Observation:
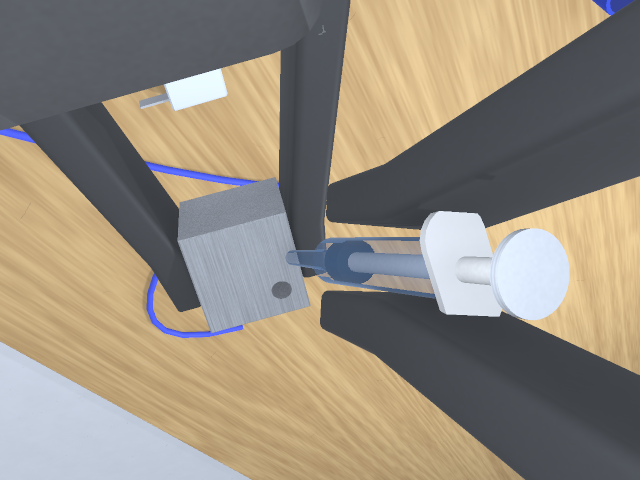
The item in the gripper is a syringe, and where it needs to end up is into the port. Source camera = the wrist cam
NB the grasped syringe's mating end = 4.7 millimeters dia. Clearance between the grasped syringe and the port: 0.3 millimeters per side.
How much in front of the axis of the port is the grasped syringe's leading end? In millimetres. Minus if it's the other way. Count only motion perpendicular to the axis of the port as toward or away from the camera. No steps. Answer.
9.2

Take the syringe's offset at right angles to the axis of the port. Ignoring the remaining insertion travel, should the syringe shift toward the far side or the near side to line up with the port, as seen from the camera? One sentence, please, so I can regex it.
It should shift toward the far side.

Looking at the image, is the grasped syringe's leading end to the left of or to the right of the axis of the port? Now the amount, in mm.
4.6 mm right

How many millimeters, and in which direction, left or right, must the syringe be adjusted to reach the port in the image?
4.6 mm, left

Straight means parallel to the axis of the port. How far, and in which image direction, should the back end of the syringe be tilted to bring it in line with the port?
19° to the left

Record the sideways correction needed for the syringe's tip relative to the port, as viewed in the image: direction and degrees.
Right, 19°

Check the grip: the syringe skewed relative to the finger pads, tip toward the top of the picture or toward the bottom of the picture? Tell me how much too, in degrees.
0°

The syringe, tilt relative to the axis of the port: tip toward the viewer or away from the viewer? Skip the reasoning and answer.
away
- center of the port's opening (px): (281, 290)
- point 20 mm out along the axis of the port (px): (291, 334)
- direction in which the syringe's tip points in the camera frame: [-0.40, -0.01, 0.92]
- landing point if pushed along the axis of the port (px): (291, 255)
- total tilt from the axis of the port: 29°
